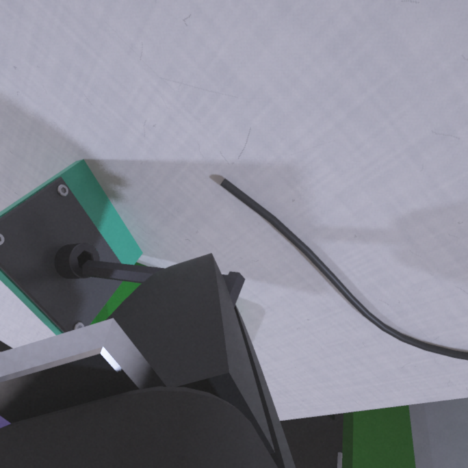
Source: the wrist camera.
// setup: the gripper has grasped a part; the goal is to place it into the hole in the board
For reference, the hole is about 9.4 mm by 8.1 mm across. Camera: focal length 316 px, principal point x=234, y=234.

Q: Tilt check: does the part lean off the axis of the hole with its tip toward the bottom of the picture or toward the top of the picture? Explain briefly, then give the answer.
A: Tip at x=87, y=268
50 mm back along its center line: x=174, y=278
If it were straight, that would be at x=167, y=263
The difference has a component of 15.6 px toward the bottom of the picture
At about 2.26 px/mm, that's 15.6 / 2.26 = 6.9 mm
Its rear end leans asin(6.9 / 50) = 8° that way, so its tip points toward the top of the picture
=> Up
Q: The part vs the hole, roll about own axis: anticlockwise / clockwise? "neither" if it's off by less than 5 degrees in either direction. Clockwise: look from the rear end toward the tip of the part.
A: neither
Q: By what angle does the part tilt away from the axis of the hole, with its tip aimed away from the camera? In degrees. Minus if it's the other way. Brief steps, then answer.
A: If it were straight, the part would be seen about 39° from end-on
It's seen about 46° from end-on
Its rear end leans 46 - 39 = 7° further from the camera, so its tip points nearer to the camera
=> -7
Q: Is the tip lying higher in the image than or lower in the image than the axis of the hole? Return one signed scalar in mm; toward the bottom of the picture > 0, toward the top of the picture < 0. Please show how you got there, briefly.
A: Tip at x=87, y=268, hole at x=85, y=260
Gap along the axis ≈ 0.7 mm
Pushed straight in, it lands at x=86, y=268
Its miss has a component of 7.9 px toward the bottom of the picture
Scale that way ≈ 1.98 px/mm
Offset = 7.9 / 1.98 = 4.0 mm
=> 4.0
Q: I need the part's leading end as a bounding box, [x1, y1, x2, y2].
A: [82, 261, 92, 275]
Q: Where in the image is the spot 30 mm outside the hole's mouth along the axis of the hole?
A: x=130, y=257
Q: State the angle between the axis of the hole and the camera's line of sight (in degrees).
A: 39 degrees
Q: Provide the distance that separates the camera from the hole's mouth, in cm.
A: 17.7 cm
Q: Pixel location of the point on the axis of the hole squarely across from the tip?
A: x=86, y=260
